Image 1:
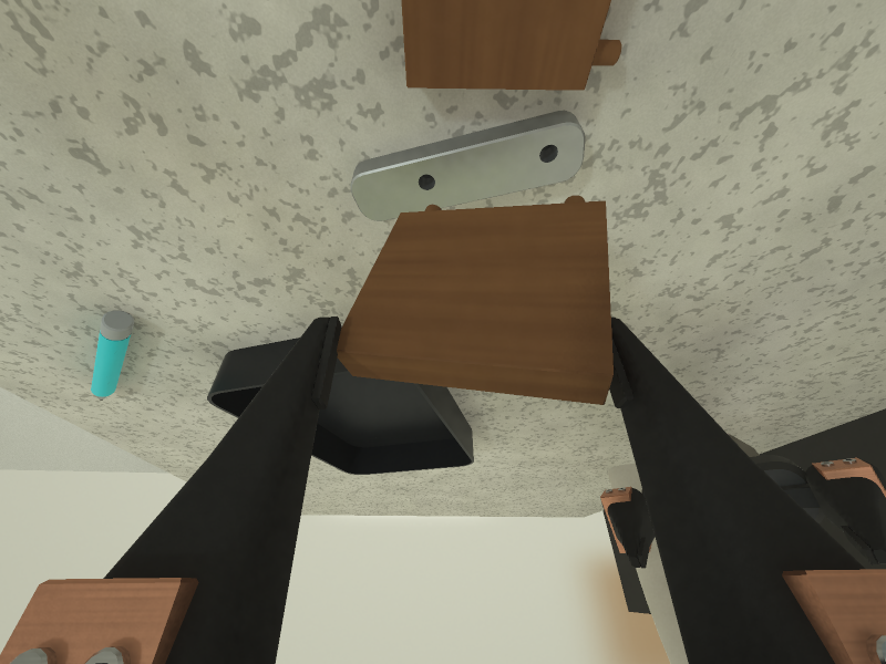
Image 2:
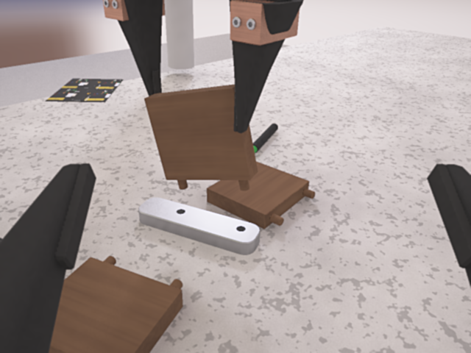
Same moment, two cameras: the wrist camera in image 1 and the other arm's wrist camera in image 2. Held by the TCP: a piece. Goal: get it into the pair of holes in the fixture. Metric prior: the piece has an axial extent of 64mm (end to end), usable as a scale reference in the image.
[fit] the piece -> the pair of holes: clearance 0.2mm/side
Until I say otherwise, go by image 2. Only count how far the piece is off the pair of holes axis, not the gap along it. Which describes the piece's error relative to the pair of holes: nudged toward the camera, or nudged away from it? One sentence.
It's nudged toward the camera.
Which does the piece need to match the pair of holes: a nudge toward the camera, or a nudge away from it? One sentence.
It needs a nudge away from the camera.
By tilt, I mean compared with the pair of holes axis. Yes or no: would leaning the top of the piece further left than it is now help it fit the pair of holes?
no
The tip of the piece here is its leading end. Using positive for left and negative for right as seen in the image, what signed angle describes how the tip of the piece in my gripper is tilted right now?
-11.5°
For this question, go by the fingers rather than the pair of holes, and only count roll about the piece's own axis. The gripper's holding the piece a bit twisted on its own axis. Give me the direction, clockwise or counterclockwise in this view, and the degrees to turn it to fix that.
Clockwise, 14.2°
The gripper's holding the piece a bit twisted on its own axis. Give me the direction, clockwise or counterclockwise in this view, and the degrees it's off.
Counterclockwise, 14.2°
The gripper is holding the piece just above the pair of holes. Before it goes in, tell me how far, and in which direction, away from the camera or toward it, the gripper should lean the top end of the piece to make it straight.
8.7 degrees, toward the camera
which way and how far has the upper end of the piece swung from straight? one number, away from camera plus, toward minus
+8.7°
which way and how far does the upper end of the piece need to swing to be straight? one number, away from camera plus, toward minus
-8.7°
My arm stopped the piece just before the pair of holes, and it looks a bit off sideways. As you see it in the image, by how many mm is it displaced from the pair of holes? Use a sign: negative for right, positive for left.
-2.3 mm
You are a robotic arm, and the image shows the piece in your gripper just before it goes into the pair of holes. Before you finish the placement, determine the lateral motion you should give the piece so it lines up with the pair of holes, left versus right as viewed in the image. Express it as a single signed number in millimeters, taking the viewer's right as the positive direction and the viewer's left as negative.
-2.3 mm
